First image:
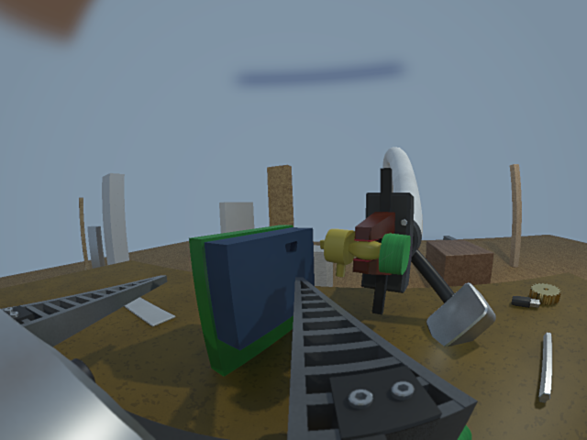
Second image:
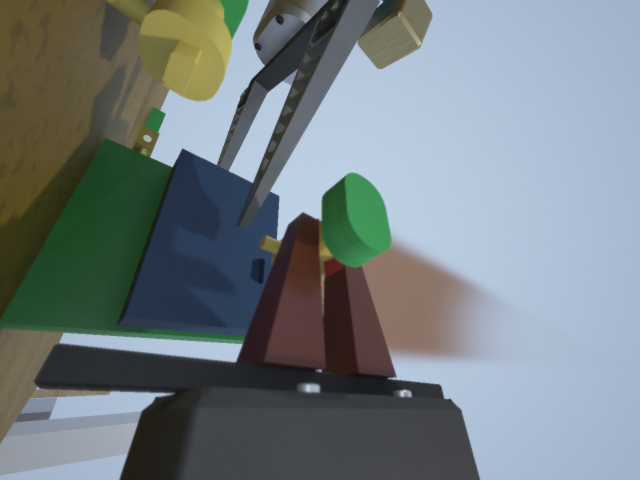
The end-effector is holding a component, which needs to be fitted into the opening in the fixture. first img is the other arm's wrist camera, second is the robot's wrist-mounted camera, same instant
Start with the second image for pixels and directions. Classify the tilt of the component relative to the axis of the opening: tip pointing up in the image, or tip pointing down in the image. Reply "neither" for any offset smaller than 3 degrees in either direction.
Down
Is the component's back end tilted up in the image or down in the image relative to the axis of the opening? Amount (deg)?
4.6 degrees up
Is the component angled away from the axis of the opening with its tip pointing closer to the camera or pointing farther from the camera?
Farther
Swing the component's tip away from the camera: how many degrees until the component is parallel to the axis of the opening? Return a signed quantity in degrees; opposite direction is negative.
-1.6
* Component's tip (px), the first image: [324, 243]
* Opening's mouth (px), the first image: [291, 247]
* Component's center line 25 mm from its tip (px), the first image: [360, 248]
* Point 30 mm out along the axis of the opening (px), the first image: [331, 250]
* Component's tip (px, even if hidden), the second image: [286, 267]
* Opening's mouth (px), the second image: [257, 269]
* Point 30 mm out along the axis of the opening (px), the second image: [290, 250]
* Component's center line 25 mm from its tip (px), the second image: [317, 245]
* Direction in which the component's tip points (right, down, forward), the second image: [-0.61, 0.44, 0.66]
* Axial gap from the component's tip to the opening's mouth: 22.3 mm
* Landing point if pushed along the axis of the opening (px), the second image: [261, 280]
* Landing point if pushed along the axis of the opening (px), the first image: [295, 242]
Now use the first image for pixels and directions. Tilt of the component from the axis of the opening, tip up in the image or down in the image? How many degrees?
4.6 degrees up
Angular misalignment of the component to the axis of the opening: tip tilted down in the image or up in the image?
Up
